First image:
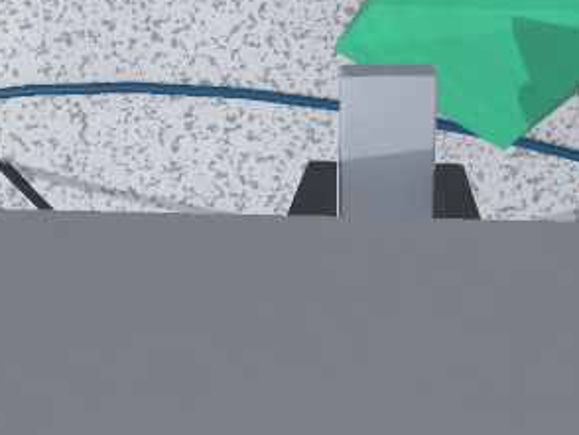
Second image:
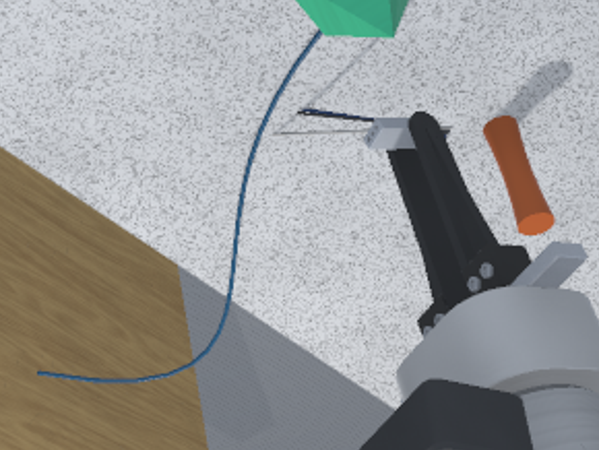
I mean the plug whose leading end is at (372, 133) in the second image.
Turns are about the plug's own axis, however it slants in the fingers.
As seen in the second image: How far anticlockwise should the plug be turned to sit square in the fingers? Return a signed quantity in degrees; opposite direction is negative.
-5.8
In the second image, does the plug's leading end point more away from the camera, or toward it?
Toward
